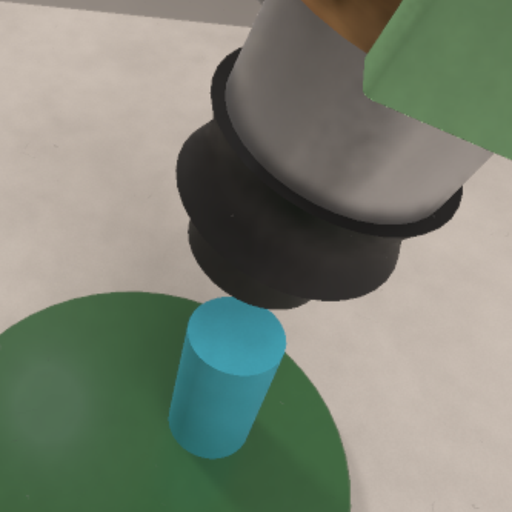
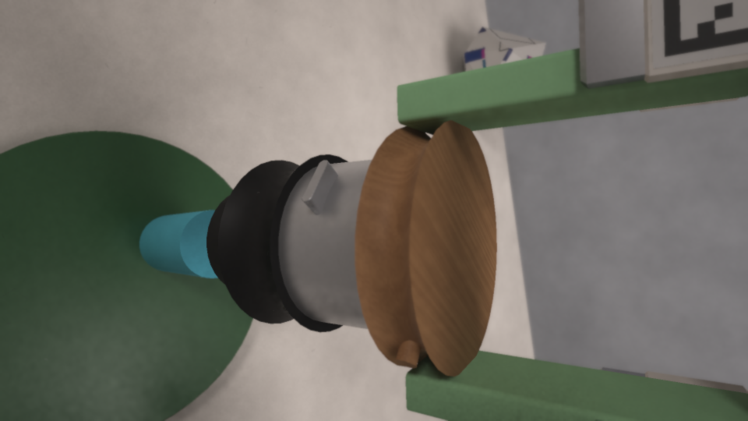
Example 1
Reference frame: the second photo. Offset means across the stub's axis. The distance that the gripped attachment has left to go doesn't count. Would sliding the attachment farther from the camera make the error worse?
No

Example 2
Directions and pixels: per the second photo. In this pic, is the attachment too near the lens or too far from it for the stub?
Too near

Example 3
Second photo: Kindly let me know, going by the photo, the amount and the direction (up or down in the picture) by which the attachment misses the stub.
Up, 1 mm

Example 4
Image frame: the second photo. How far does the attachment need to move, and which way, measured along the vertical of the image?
1 mm toward the bottom

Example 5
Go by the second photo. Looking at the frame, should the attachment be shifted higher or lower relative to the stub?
Lower

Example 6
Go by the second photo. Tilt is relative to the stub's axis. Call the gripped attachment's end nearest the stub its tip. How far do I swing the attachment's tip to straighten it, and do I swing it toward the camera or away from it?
13°, away from the camera

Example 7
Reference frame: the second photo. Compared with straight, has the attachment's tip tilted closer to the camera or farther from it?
Closer to the camera.

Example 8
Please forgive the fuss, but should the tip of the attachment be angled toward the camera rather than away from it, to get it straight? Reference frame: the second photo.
No
